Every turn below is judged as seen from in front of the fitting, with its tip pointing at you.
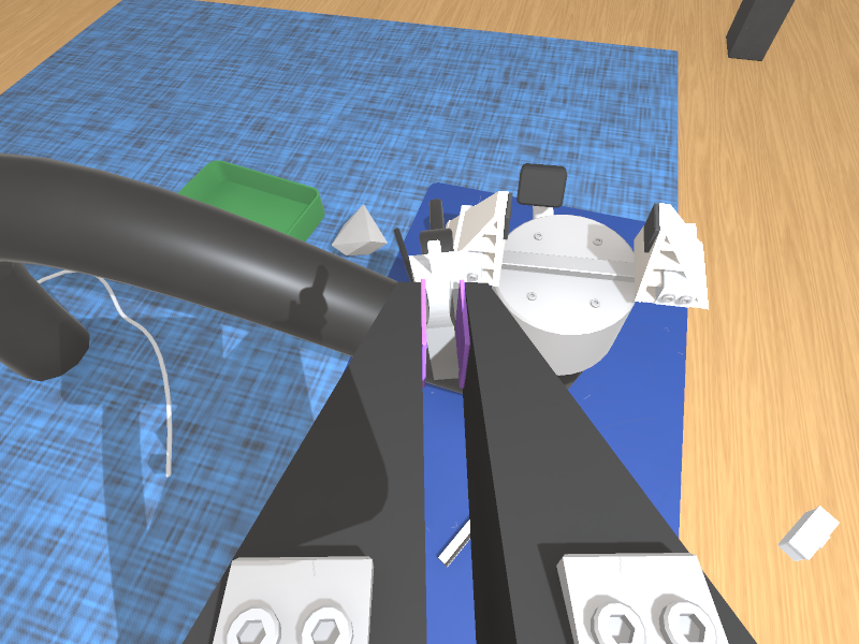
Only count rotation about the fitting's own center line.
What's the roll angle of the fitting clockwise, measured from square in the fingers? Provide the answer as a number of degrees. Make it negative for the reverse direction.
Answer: 8
